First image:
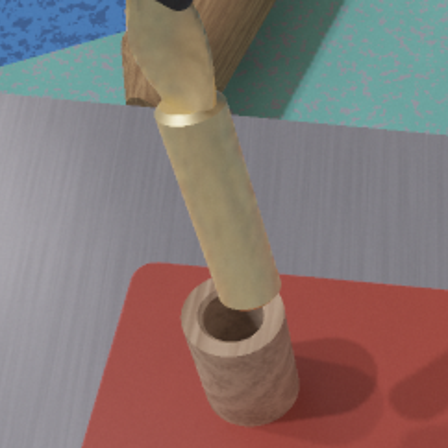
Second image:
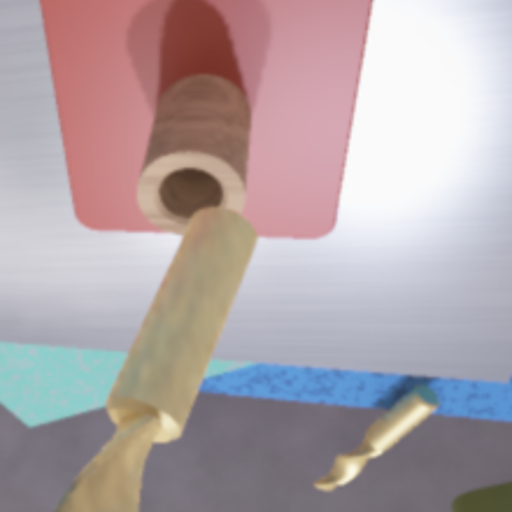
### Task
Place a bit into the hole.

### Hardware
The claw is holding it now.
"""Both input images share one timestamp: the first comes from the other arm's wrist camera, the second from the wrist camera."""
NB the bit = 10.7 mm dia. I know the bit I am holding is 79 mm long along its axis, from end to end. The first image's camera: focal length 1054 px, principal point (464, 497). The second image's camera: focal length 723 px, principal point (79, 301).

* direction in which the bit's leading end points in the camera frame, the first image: [0.11, 0.66, 0.74]
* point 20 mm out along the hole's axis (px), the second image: (177, 274)
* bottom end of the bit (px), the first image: (251, 294)
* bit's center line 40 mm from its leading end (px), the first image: (178, 70)

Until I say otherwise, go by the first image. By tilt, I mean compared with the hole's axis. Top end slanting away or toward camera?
away

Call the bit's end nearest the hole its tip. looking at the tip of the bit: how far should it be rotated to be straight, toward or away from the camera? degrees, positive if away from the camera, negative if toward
+17°
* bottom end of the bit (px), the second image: (225, 226)
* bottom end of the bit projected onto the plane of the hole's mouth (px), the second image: (232, 163)

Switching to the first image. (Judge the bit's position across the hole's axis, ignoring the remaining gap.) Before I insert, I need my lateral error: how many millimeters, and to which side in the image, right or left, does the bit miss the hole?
4.1 mm, right

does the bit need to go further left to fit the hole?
yes

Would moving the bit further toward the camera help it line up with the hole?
No

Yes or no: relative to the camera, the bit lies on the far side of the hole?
No
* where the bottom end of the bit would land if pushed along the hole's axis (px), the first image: (265, 349)
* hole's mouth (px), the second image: (190, 196)
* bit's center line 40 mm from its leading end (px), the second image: (125, 456)
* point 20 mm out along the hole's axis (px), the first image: (213, 244)
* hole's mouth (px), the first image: (232, 314)
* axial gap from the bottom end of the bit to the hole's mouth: 16.5 mm
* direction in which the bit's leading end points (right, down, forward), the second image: [0.41, -0.79, 0.46]

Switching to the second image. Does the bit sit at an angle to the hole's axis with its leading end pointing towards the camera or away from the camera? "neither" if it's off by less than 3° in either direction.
towards

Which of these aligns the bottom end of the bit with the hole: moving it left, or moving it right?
left

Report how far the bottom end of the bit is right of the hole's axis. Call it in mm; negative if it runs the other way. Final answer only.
6.4
